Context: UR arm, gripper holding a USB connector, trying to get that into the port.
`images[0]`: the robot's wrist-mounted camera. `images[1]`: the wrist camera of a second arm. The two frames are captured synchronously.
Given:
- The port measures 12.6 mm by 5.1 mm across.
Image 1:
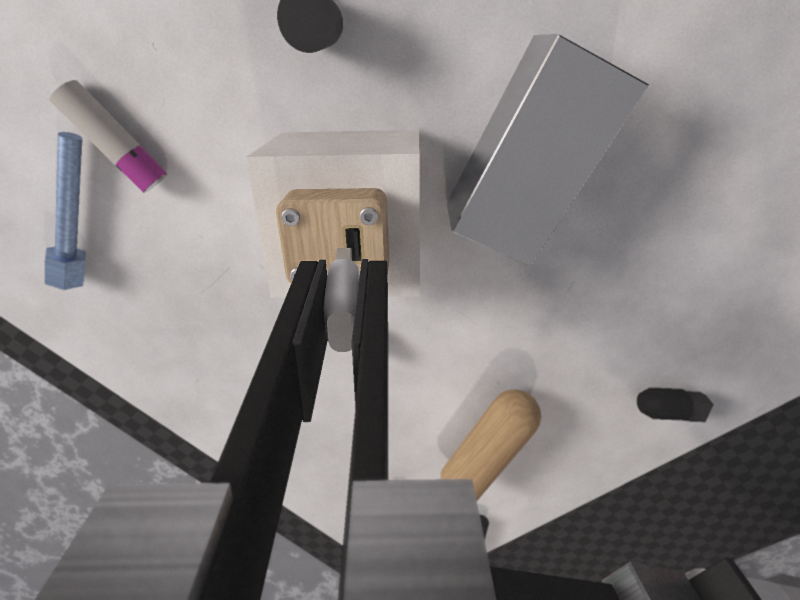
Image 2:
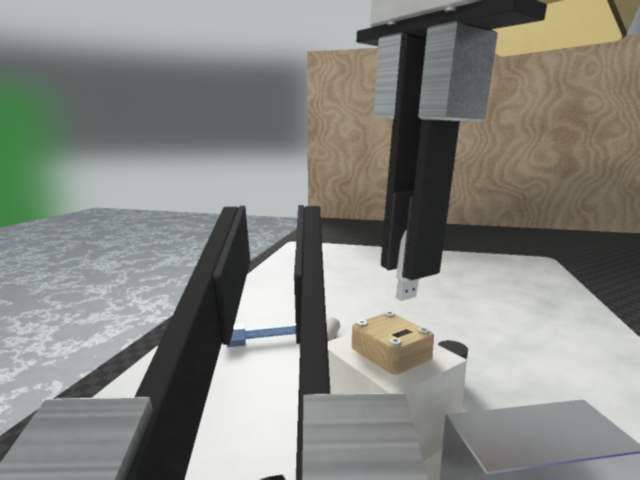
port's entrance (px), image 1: [353, 244]
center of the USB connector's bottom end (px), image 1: [344, 265]
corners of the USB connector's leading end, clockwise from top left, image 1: [336, 247], [351, 247], [353, 282], [338, 282]
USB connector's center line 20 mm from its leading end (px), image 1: [343, 295]
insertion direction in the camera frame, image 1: [0.03, -0.48, 0.88]
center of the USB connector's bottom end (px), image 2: [405, 297]
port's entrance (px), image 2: [402, 333]
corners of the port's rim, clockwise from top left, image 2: [390, 334], [406, 328], [413, 332], [397, 338]
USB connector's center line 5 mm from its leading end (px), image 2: [407, 289]
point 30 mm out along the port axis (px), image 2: [404, 283]
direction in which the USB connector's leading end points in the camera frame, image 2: [-0.06, 0.94, 0.34]
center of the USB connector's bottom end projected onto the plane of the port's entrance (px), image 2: [403, 332]
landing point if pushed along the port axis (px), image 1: [352, 240]
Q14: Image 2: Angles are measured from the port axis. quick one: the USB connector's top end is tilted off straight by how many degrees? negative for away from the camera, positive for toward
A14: +5°
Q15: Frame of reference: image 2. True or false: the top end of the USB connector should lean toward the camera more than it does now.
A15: False
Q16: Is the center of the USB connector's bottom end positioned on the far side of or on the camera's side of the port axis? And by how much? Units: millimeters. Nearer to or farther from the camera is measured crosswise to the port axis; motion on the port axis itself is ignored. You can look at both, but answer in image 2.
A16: 1.3 mm to the far side
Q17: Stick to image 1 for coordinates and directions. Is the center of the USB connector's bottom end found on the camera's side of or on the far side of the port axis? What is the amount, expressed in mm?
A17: 1.5 mm to the camera's side
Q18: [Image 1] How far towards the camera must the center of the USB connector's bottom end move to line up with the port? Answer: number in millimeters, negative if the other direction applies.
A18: -1.5
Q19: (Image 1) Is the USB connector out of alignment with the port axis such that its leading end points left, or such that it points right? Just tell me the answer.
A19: left
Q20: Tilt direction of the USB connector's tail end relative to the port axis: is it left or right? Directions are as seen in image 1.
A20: right
